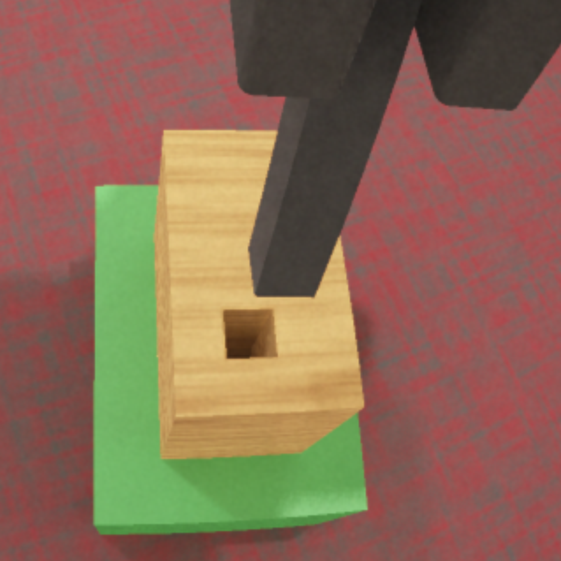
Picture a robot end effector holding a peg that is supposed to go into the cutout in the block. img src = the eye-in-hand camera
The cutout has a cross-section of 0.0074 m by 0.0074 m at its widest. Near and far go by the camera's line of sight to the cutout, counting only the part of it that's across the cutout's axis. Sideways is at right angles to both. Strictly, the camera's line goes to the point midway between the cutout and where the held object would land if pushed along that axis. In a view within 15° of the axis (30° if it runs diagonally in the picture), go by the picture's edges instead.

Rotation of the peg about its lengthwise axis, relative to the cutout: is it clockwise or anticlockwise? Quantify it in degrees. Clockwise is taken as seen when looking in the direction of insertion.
clockwise, 2°
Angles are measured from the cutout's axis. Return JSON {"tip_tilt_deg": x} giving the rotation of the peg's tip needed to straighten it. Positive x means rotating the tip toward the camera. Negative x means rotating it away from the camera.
{"tip_tilt_deg": -13}
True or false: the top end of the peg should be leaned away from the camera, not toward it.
False
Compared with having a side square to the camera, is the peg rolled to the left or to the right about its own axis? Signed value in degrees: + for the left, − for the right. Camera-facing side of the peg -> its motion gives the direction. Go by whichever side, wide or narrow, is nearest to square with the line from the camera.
-22
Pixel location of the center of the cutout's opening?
(250, 332)
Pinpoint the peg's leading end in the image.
(280, 273)
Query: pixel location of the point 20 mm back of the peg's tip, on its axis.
(321, 142)
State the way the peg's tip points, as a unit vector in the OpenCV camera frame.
[-0.05, 0.70, 0.71]
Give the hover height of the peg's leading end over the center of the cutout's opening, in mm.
20.7 mm
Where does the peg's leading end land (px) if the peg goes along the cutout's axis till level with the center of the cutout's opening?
(250, 332)
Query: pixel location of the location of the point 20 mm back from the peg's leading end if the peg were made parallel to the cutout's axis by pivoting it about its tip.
(323, 183)
